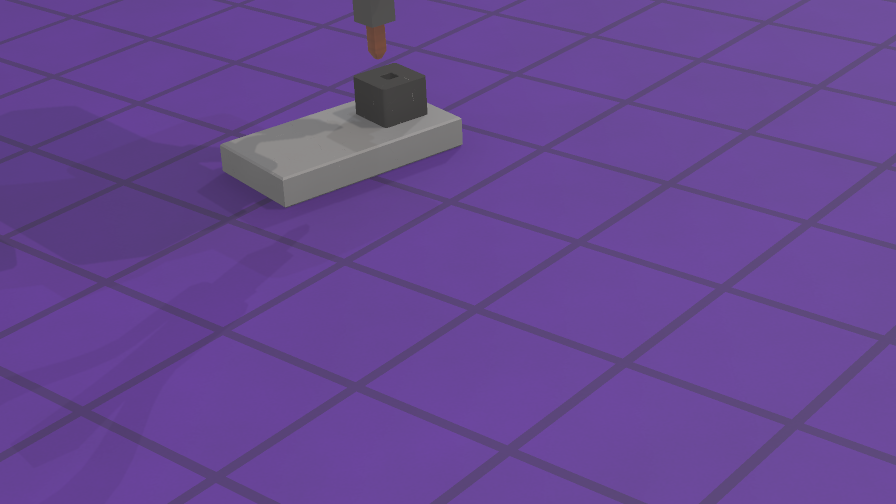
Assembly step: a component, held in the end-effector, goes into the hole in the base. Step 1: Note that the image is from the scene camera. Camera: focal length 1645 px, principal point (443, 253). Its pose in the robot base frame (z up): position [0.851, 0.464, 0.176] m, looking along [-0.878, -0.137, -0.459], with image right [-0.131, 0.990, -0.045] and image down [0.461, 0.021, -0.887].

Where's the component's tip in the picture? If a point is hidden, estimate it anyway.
(378, 58)
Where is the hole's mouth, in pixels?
(389, 76)
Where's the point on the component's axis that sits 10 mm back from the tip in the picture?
(375, 28)
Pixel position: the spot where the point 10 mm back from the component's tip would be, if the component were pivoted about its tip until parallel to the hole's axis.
(376, 28)
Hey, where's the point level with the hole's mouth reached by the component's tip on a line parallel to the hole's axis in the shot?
(380, 89)
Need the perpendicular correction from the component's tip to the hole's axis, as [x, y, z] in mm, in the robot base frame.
[-12.1, 1.1, 0.0]
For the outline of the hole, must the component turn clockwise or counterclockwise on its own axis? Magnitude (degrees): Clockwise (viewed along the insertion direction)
Can't tell exactly from this view: probably between 22.0° clockwise and 11.0° counterclockwise. A closer look or another angle would help.
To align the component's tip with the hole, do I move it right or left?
Right
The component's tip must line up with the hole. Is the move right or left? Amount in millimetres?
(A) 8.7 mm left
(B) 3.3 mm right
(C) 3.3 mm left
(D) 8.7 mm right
B
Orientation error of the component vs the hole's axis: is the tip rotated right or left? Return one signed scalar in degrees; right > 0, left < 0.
0.9
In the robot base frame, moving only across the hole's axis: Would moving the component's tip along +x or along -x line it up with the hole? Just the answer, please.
-x
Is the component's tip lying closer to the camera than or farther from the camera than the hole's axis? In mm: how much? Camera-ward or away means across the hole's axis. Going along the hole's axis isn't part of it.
11.6 mm closer
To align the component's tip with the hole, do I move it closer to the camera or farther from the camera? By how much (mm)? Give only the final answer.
11.6 mm farther
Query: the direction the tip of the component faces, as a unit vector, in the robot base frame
[0.02, 0.02, -1.00]
